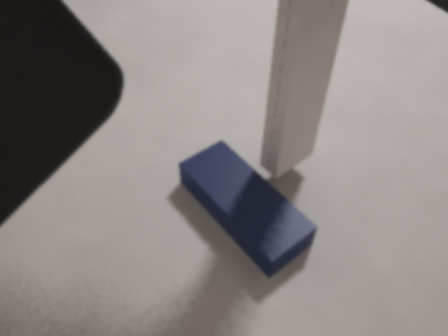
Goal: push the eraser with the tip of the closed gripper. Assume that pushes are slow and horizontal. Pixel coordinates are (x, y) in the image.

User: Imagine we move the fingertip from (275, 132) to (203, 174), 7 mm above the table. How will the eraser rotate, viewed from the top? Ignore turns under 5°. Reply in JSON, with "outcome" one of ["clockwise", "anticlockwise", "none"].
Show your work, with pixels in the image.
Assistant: In the image, it goes mostly left.
The center of mass is at (243, 202).
The push's line passes above the center of mass.
Pushing left, above the center of mass, turns it counterclockwise.
Answer: {"outcome": "anticlockwise"}
